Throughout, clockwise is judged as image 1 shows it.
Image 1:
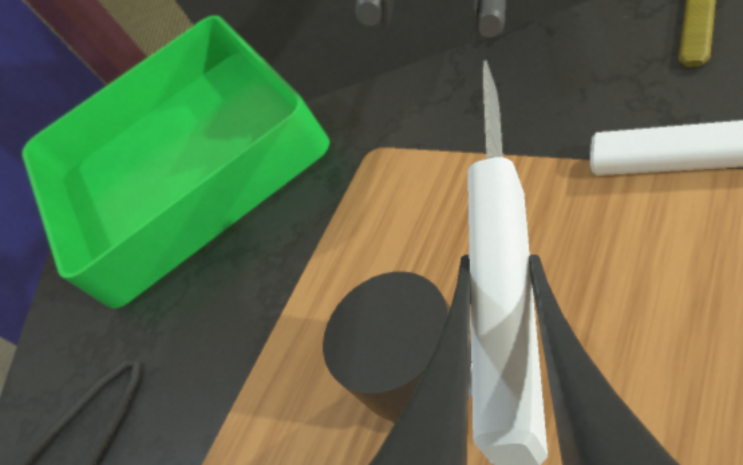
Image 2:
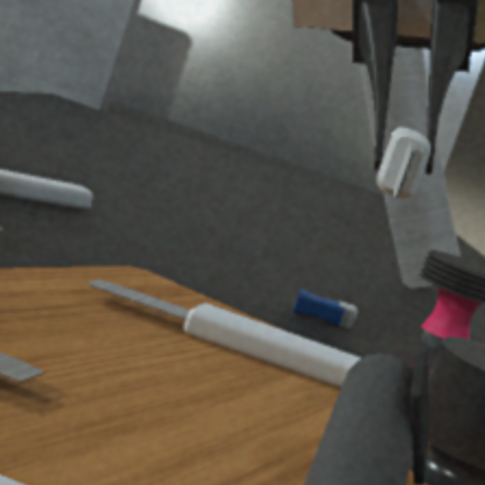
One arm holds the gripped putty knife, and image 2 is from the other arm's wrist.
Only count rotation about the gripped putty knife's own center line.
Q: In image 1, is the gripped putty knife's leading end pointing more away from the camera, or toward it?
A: Away
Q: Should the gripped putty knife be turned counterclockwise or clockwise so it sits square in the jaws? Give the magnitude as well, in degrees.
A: Clockwise, 16°
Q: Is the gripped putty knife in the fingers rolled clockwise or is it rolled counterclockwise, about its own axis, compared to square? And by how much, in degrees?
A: Counterclockwise, 16°
